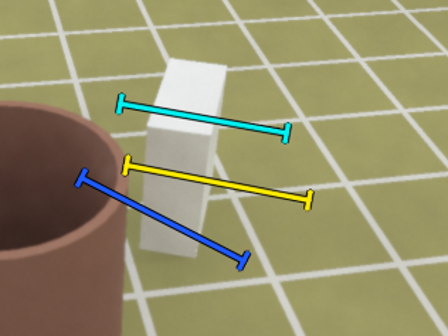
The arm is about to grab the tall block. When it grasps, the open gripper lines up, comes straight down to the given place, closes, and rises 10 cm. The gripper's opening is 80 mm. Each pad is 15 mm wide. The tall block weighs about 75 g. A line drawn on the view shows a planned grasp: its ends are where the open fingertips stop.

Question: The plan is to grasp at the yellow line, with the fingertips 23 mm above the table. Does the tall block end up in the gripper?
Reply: Yes
